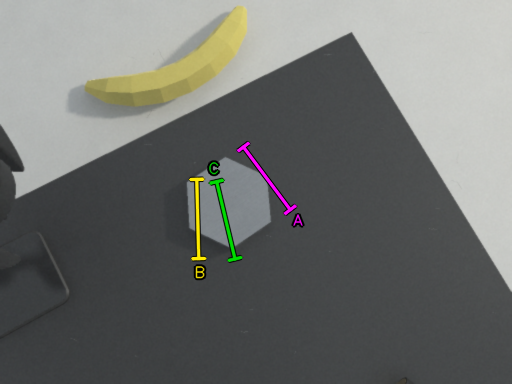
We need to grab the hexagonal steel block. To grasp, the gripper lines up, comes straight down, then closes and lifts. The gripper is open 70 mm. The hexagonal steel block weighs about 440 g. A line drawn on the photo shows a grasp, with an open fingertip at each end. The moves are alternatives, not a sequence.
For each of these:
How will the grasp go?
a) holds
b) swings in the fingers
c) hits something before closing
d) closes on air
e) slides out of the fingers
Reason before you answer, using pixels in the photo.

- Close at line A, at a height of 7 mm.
Open fingertips: (243, 147) and (290, 209)
Way in: clear.
The fingers overlap it by 6 mm from their tips.
They meet a corner or a slope.
That's too steep for friction to hold.
Answer: e

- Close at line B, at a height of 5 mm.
Open fingertips: (196, 179) and (198, 258)
Way in: a finger hits the hexagonal steel block at (199, 177).
Answer: c
